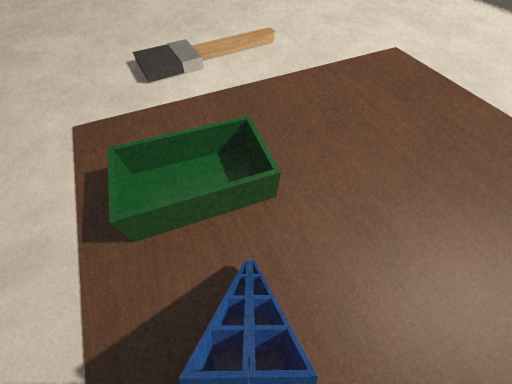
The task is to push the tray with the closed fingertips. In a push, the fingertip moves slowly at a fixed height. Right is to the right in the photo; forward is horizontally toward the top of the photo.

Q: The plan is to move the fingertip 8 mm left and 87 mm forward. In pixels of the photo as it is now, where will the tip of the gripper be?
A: (241, 162)

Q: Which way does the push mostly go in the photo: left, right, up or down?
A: up

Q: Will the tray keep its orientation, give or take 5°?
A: No.

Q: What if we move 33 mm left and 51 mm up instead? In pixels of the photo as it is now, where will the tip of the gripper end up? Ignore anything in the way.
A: (174, 237)

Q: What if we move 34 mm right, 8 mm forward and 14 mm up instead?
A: (306, 249)

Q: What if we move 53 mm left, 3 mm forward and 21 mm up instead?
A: (155, 251)

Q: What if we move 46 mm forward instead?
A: (250, 205)
